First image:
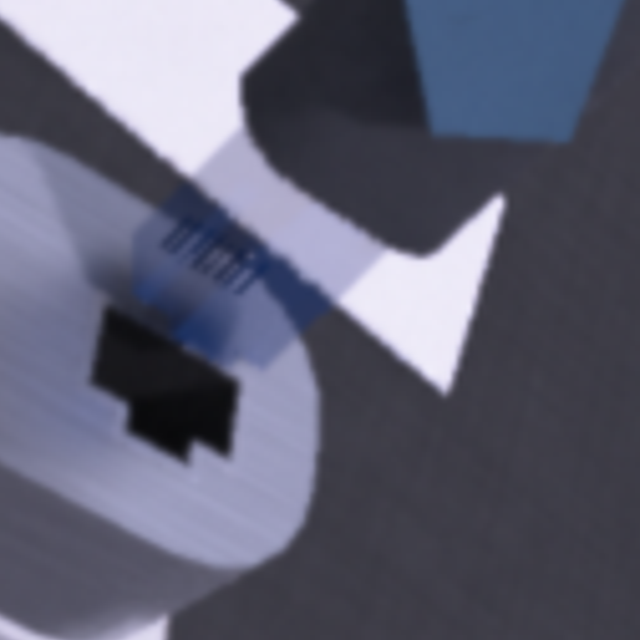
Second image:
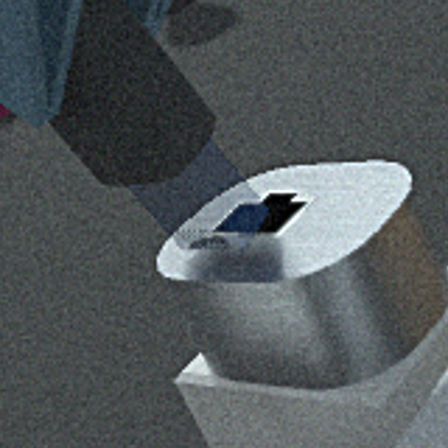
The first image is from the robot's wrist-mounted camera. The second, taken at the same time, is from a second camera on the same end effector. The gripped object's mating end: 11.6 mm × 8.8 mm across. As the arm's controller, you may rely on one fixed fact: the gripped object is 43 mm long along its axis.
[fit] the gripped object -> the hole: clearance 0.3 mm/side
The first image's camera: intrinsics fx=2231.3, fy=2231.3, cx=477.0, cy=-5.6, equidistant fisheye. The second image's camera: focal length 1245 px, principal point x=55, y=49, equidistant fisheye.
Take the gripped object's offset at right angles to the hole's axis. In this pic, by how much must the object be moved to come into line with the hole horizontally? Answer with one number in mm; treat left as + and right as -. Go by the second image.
-5 mm

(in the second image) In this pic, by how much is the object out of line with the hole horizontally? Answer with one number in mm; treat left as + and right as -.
+5 mm

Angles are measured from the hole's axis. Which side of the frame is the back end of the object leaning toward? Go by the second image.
Left

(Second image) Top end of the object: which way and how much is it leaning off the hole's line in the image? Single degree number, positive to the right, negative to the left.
-12°

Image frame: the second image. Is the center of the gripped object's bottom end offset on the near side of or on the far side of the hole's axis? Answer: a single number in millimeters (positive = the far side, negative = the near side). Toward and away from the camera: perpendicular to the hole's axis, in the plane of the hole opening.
-4

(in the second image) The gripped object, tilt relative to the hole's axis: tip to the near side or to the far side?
far side

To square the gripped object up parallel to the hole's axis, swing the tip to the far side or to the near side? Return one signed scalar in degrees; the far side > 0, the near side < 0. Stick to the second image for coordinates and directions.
-9
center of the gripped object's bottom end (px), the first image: x=194, y=304
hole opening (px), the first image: x=167, y=382
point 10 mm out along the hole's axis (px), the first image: x=256, y=319
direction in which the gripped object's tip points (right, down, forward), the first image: [-0.68, 0.67, 0.31]
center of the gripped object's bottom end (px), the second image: x=226, y=231
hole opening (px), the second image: x=259, y=217
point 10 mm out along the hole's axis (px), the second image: x=228, y=153
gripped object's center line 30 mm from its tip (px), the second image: x=84, y=62
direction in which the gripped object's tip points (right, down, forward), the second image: [0.61, 0.72, 0.33]
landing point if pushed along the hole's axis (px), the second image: x=232, y=244
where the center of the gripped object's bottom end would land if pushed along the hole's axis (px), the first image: x=178, y=316

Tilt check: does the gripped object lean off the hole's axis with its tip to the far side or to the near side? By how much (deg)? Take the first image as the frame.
near side, 13 degrees

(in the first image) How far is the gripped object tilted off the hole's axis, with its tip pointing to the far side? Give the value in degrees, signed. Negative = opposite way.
-13

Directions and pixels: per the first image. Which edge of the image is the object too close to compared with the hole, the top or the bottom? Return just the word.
top

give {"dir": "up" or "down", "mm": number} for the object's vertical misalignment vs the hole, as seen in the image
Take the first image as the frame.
{"dir": "up", "mm": 3}
